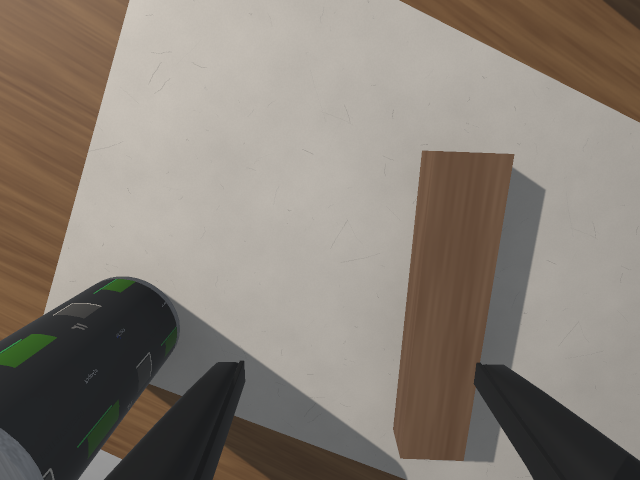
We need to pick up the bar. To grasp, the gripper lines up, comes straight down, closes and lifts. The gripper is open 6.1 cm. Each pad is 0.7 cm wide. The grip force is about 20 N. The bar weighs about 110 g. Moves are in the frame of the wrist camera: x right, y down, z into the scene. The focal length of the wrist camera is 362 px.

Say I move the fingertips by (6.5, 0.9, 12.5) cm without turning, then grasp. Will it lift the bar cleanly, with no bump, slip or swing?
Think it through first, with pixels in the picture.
Open fingertips: (393, 311) and (493, 312)
Their height above the table: 1.0 cm
Way in: clear.
The fingers overlap it by 1.5 cm from their tips.
Width at the pads: 4.0 cm
Once gripped, the pads press on it head-on.
Weight: about 110 g
Center of mass: (443, 313), 0.1 cm horizontally from the middle of where it's gripped
The pads can hold that.
Answer: Yes

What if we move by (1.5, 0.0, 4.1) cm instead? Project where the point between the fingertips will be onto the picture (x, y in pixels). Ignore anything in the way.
(386, 332)

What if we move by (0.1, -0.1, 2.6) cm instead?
(353, 341)

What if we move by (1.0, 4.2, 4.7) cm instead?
(372, 435)
